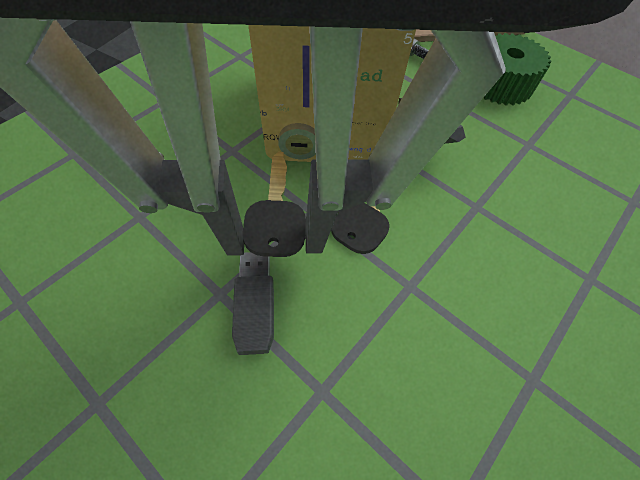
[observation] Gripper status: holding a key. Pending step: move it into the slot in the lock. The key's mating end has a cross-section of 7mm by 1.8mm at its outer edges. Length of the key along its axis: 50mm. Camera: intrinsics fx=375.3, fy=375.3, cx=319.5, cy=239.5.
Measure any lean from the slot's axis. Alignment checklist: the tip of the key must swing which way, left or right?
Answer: right

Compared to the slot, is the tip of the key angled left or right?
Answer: Left.

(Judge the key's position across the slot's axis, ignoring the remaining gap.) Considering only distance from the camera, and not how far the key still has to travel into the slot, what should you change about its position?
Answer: Move it farther from the camera

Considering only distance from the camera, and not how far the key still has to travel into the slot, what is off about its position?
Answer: It is too close to the camera

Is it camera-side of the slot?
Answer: Yes.

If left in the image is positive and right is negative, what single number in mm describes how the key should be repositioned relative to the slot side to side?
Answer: -7.7 mm
